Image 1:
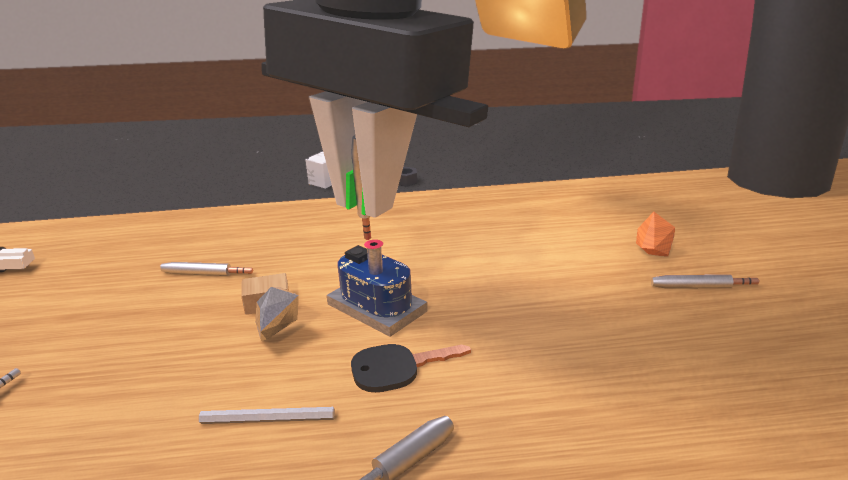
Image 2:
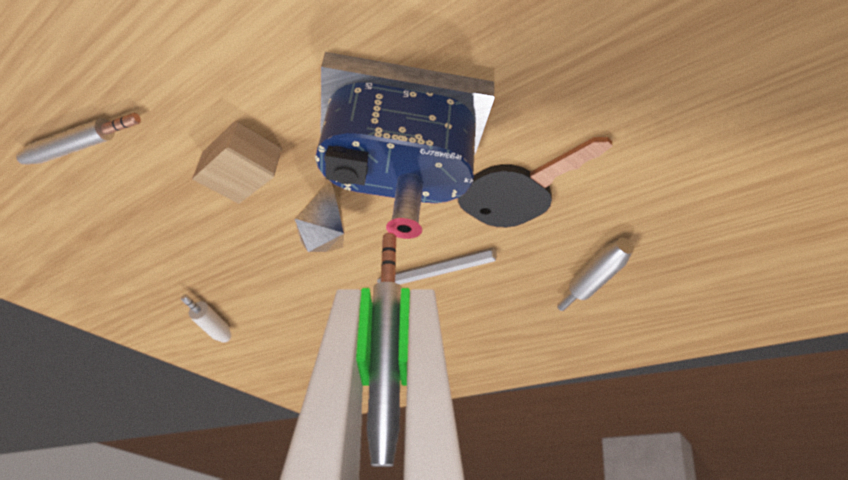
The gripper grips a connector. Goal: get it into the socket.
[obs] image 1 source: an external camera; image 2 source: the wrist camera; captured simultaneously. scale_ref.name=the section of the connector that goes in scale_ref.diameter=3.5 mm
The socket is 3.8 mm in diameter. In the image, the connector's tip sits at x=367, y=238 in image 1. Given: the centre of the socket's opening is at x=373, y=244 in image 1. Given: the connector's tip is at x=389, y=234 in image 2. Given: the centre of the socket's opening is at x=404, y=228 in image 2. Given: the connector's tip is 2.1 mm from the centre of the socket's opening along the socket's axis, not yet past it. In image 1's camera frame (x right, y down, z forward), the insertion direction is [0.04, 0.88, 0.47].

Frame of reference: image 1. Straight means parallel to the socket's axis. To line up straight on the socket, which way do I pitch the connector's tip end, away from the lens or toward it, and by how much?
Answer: Toward the lens, 8°
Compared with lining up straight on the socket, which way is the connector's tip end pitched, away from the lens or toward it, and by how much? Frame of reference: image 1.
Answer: Away from the lens, 8°
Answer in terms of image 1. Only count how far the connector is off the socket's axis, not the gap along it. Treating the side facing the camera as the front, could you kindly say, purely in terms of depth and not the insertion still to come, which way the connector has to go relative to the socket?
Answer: Toward the front
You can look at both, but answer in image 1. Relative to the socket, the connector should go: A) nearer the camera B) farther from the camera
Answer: A
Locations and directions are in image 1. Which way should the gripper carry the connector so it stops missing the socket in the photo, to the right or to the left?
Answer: It should carry it to the right.
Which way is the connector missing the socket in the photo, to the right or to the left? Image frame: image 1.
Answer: It's missing it to the left.
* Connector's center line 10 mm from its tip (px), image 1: x=366, y=221
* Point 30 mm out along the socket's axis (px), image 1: x=368, y=185
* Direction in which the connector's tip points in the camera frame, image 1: [0.03, 0.81, 0.59]
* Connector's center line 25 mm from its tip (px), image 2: x=386, y=332
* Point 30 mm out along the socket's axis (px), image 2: x=389, y=340
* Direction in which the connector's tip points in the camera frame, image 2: [0.00, -0.90, 0.44]
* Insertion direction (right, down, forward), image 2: [0.09, -0.84, 0.54]
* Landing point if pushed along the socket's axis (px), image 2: x=390, y=227
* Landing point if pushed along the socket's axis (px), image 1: x=368, y=242
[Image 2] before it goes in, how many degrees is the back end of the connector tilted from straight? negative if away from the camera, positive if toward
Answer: -6°
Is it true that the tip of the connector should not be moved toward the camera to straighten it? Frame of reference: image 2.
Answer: Yes
